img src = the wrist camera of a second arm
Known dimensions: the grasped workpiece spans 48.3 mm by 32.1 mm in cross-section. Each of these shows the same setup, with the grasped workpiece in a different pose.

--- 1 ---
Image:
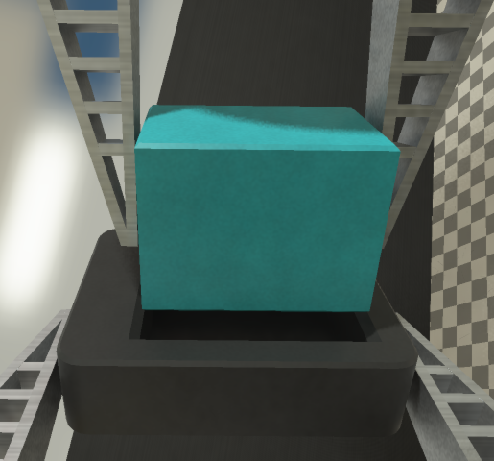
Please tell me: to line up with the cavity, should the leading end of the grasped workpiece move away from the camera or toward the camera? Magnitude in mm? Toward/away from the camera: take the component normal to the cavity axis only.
0 mm
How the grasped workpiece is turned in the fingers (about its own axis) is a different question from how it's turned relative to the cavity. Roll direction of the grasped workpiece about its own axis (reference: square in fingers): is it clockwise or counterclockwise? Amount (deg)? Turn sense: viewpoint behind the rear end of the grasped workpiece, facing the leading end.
0 degrees
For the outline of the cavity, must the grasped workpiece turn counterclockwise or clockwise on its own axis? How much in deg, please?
0 degrees
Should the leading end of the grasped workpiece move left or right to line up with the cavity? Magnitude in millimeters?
0 mm
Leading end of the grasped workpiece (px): (248, 273)

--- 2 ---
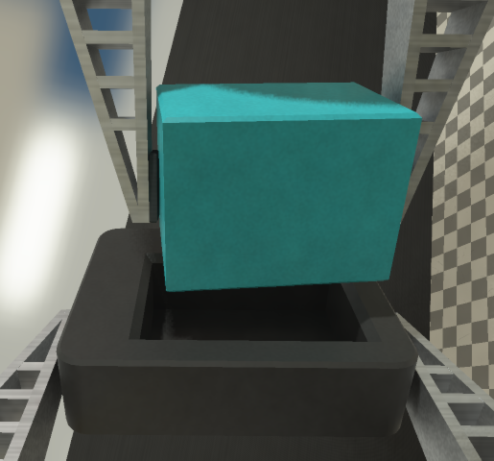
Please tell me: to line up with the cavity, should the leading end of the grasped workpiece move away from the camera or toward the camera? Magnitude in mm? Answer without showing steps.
3 mm toward
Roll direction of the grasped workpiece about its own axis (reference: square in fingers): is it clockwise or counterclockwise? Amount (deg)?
6 degrees counterclockwise
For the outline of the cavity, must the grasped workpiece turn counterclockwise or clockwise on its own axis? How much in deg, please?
6 degrees clockwise
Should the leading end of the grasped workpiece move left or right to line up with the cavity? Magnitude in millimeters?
3 mm left
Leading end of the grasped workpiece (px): (262, 251)

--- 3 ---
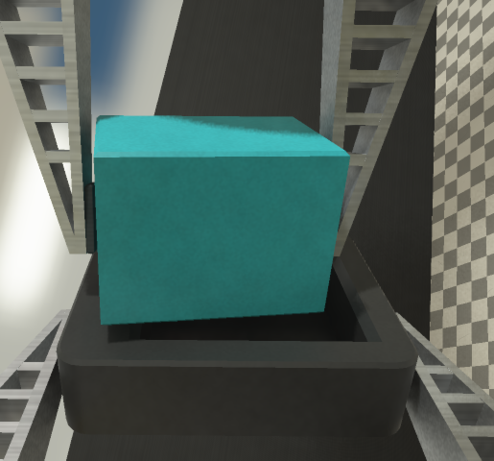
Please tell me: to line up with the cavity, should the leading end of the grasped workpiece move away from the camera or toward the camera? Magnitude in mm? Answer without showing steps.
2 mm away
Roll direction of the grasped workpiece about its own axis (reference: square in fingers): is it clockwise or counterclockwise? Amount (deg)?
9 degrees counterclockwise
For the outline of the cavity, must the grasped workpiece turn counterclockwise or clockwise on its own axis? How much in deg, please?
9 degrees clockwise
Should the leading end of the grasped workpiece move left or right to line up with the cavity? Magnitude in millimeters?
11 mm right
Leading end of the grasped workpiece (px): (203, 282)

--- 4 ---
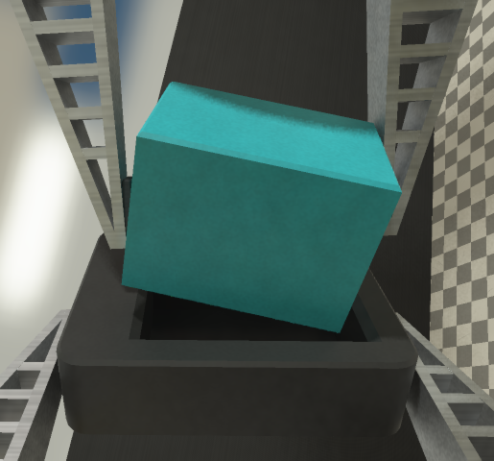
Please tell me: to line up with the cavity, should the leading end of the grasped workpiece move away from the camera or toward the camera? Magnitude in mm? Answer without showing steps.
2 mm toward
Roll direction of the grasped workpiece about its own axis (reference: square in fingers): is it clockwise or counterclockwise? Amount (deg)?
9 degrees clockwise
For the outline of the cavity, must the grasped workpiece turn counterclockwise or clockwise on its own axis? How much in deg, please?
7 degrees counterclockwise
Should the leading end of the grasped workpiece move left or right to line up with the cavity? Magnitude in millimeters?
3 mm right
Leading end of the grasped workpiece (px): (235, 267)

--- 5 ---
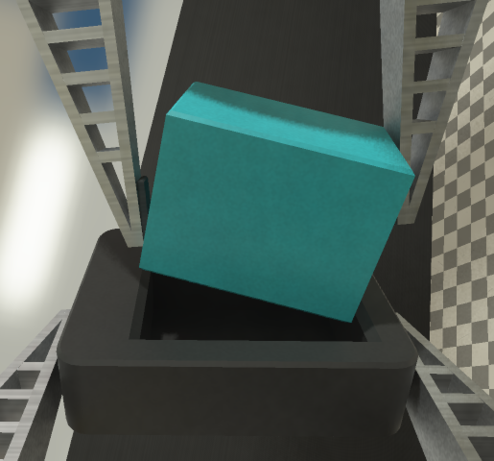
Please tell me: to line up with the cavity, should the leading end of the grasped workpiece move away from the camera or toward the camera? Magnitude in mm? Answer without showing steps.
5 mm toward
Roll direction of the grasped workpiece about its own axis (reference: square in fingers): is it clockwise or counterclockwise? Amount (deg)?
9 degrees clockwise
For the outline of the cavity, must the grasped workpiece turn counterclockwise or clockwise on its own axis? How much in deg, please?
8 degrees counterclockwise
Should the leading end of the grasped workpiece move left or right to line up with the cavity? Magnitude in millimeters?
0 mm
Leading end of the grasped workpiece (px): (247, 261)

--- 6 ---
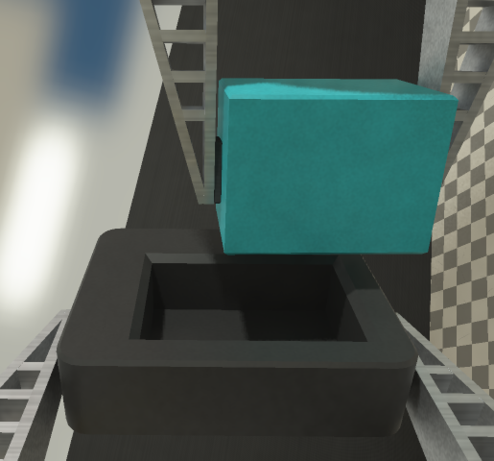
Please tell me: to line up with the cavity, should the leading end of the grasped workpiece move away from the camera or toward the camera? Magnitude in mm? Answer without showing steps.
19 mm toward
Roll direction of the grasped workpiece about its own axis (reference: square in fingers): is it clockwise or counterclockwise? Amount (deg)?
0 degrees
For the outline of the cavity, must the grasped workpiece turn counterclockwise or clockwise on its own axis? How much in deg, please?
2 degrees clockwise
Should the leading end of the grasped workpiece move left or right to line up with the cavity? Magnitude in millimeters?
14 mm left
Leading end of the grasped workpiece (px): (310, 229)

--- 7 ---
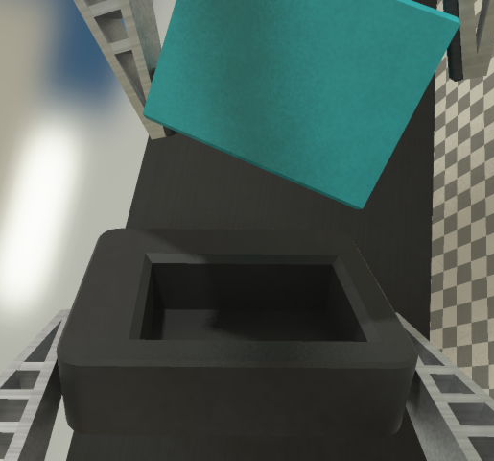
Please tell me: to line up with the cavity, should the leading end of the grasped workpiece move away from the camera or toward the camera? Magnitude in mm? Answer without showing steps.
8 mm toward
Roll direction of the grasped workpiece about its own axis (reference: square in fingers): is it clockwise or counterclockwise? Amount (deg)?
4 degrees counterclockwise
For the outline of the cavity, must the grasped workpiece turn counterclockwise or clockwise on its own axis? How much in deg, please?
18 degrees counterclockwise
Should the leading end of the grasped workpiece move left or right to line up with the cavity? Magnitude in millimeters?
1 mm left
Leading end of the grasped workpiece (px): (261, 148)
